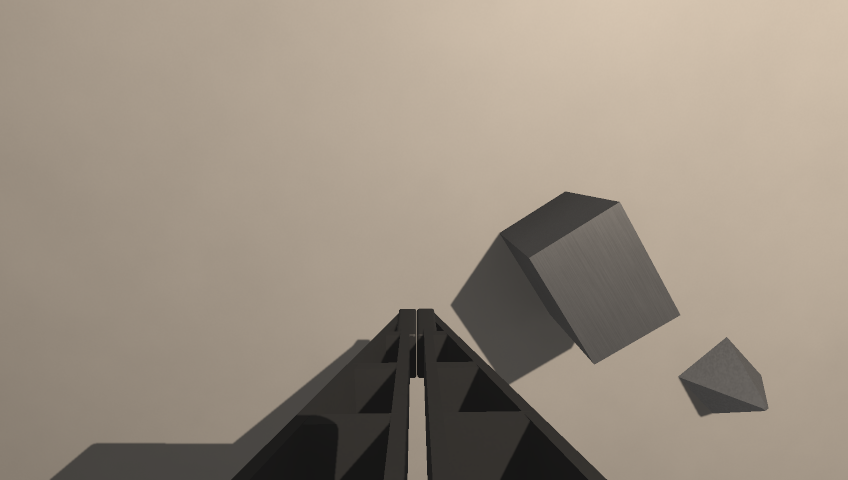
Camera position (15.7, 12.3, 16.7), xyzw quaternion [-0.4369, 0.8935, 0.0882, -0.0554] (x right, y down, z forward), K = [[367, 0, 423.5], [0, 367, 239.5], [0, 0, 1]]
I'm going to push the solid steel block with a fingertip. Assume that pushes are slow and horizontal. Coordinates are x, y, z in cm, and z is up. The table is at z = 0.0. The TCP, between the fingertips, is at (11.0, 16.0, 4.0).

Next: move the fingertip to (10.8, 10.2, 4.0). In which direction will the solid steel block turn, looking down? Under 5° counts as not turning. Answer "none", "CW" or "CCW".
CW

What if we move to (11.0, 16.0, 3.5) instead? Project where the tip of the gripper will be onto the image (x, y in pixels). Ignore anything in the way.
(416, 321)

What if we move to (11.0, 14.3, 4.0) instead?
(452, 301)

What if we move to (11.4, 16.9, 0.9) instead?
(395, 302)
